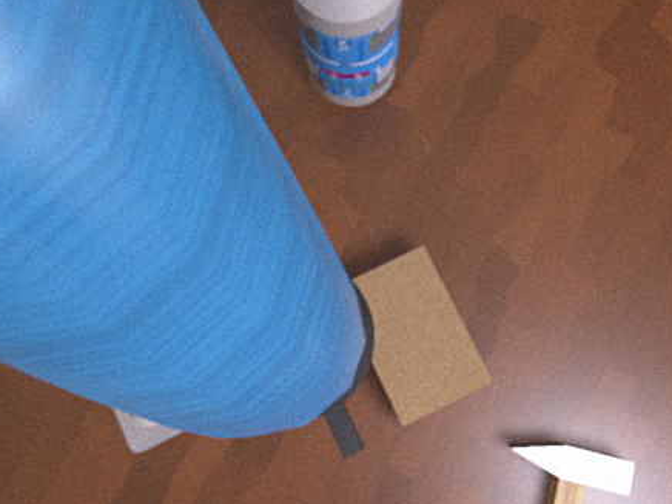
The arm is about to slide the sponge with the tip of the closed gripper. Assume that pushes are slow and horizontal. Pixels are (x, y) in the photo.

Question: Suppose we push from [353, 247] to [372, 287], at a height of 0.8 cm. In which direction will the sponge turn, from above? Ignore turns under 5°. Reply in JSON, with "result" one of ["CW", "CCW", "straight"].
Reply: {"result": "straight"}
